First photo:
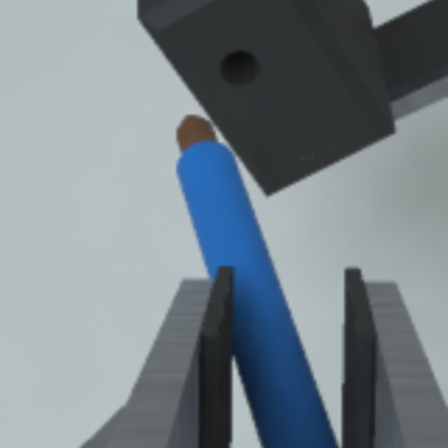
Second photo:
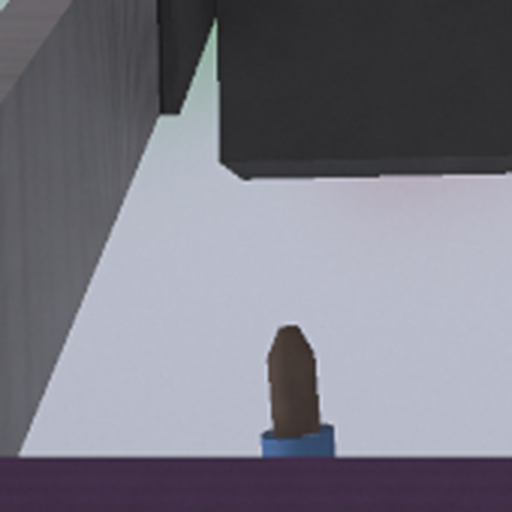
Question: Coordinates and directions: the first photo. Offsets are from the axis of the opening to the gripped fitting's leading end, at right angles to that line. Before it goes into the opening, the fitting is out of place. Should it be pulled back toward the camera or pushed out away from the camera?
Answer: Pushed out
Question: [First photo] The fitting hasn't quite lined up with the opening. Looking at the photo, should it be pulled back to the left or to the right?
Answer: It should be pulled back to the right.
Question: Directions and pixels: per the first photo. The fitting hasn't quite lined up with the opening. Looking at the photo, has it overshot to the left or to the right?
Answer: It has overshot to the left.
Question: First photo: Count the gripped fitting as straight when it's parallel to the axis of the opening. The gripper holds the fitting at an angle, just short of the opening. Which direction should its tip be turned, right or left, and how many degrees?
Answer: Right, 9 degrees
